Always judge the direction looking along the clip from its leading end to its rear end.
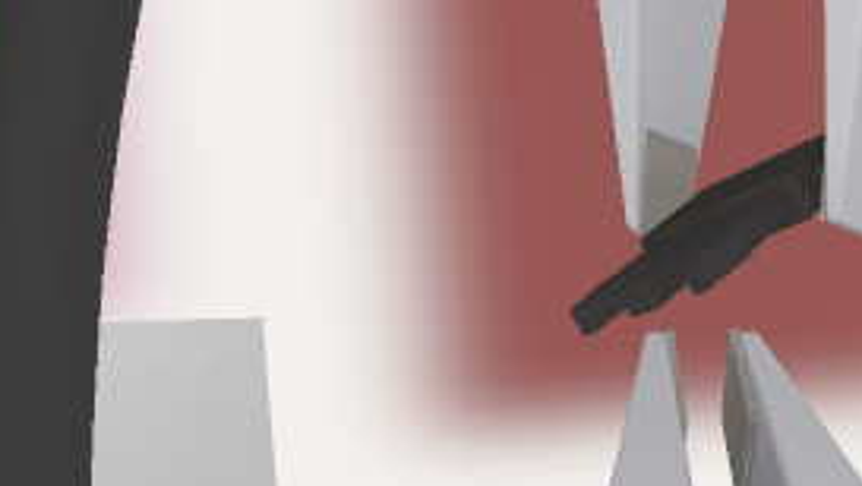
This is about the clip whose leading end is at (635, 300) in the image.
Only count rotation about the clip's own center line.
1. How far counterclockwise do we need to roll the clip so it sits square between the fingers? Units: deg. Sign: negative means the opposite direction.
-16
